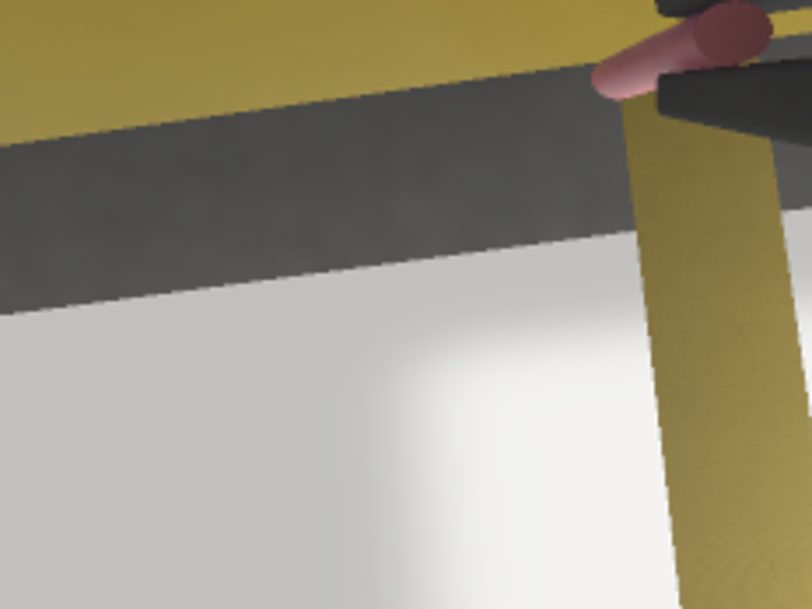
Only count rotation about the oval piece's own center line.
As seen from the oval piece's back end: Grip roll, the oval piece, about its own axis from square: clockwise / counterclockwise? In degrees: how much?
counterclockwise, 10°

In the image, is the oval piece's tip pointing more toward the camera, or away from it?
away
